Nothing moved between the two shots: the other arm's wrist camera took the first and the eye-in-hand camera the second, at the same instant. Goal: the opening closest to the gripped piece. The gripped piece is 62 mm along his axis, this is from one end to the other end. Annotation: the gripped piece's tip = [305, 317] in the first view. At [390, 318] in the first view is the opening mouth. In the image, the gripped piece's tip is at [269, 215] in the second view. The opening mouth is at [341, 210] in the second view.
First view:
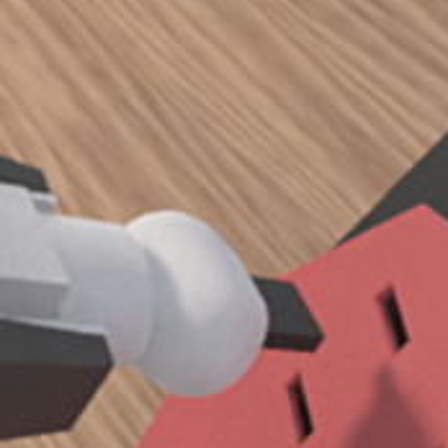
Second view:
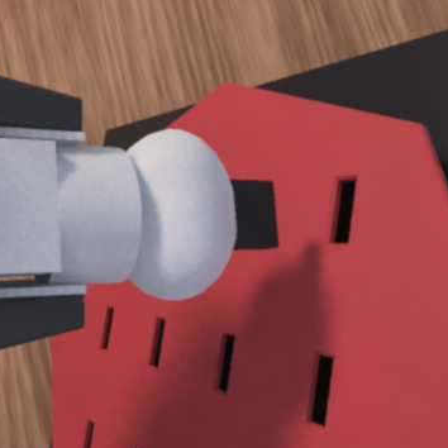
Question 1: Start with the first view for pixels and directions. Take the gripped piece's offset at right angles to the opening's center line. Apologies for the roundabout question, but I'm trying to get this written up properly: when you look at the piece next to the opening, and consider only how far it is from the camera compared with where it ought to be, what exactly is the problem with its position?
It's too close to the camera
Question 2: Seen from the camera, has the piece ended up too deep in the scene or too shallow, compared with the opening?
Too shallow
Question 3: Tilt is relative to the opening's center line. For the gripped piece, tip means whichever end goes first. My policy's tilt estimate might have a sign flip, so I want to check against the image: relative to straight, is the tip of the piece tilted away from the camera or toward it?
The tip is tilted away from the camera.
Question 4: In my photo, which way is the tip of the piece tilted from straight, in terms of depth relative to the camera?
Away from the camera
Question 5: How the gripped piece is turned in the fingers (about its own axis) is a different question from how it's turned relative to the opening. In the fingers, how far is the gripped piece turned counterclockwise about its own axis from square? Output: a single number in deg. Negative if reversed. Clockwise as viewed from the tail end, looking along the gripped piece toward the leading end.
5.8
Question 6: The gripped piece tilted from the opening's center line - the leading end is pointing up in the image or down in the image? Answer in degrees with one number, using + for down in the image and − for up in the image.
-13.8
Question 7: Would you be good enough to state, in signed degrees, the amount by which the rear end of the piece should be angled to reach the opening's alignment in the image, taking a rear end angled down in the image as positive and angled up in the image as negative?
-13.8°
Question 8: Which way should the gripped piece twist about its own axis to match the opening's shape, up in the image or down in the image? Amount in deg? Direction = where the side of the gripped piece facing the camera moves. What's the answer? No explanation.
down, 5.8 degrees
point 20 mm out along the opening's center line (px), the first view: [302, 278]
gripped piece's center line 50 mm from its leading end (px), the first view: [22, 284]
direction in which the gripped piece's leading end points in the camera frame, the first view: [0.69, 0.05, 0.73]
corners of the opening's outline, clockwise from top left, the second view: [336, 179], [354, 177], [346, 243], [327, 242]
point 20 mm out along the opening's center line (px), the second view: [280, 188]
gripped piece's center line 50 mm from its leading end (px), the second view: [39, 214]
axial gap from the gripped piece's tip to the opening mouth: 18 mm
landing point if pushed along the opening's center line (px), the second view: [322, 232]
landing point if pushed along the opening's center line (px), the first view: [383, 351]
